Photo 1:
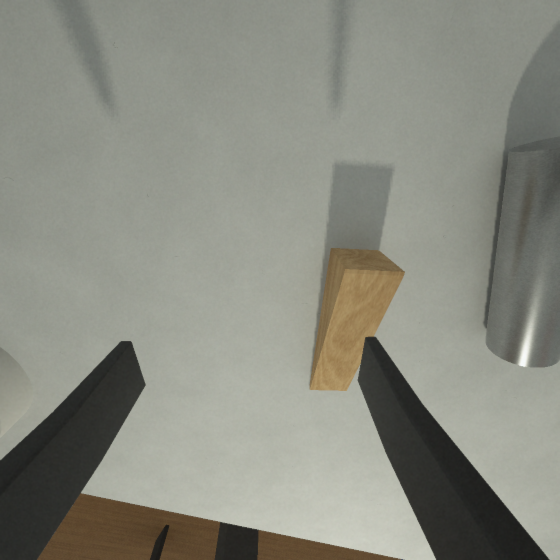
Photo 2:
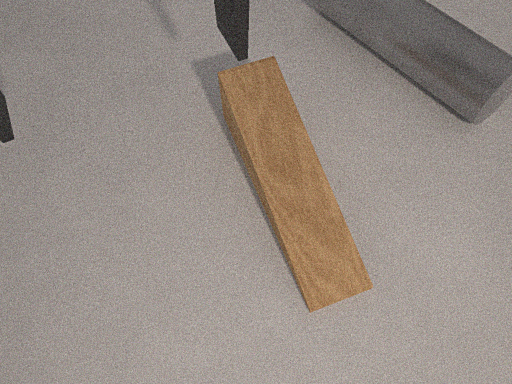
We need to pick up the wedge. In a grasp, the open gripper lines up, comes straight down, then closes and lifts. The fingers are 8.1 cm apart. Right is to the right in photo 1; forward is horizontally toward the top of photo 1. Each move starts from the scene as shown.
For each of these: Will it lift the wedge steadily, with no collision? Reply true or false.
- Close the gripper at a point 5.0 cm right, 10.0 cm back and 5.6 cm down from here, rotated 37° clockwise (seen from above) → false
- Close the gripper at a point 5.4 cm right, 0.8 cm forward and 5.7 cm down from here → true
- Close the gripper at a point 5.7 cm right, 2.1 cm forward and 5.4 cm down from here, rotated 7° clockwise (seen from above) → true
